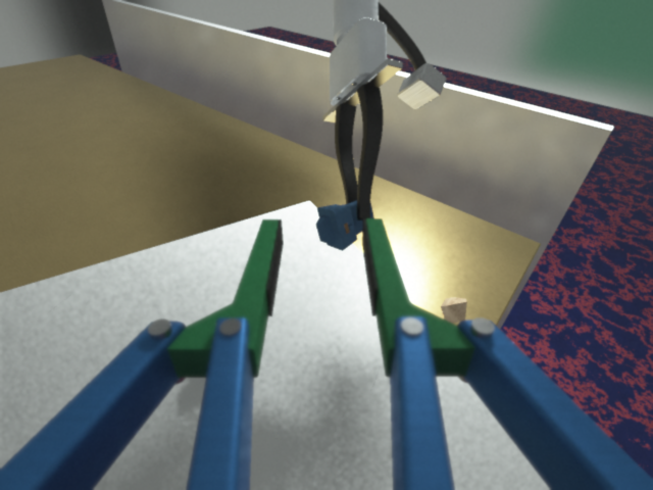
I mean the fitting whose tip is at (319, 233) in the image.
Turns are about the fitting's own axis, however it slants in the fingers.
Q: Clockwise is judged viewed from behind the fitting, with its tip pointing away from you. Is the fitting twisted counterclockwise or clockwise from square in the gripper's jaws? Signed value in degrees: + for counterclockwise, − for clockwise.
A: 14
